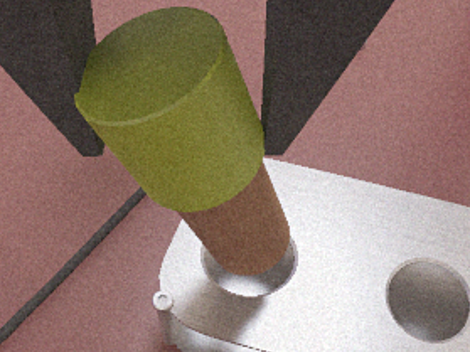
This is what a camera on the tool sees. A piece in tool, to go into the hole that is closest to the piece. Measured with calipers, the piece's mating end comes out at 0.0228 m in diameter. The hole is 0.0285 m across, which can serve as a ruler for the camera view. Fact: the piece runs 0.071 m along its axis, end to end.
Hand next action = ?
Swing the piece's upper end 16.9° right and 10.7° to the far side, pivoting on its bottom. Shift the piece 5 mm to the far side. Then slide it straight in.
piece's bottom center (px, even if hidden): (251, 240)
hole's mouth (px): (249, 254)
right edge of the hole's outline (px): (294, 258)
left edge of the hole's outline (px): (204, 249)
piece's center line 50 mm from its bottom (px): (188, 133)
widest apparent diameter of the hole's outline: 91 px
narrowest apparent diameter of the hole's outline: 76 px
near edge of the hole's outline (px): (245, 294)
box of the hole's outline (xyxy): [204, 218, 294, 294]
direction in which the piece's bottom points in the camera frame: [0.32, 0.53, 0.79]
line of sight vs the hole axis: 33.2°
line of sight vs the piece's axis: 29.2°
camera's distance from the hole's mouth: 15.0 cm
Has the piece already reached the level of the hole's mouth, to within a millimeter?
no
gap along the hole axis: 15 mm
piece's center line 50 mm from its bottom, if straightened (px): (265, 99)
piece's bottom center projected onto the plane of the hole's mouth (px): (248, 267)
